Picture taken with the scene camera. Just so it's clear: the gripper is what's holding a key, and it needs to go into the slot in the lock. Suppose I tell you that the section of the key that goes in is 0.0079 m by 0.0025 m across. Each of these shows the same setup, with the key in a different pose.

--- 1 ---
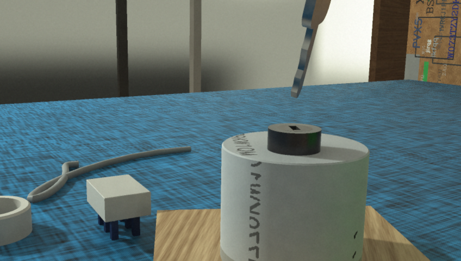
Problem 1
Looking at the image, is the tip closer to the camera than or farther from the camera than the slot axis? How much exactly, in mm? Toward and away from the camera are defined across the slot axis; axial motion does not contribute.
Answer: 2.1 mm farther

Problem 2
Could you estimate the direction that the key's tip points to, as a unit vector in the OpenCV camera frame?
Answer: [-0.18, 0.88, 0.44]

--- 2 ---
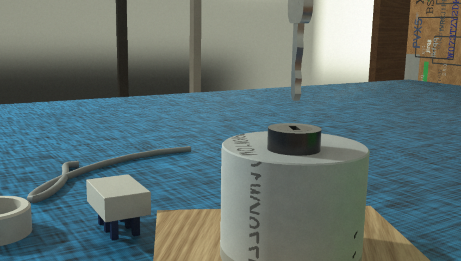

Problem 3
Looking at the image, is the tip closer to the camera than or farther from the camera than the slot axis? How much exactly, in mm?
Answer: 0.0 mm

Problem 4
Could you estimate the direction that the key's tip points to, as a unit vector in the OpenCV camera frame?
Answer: [-0.02, 0.98, 0.20]
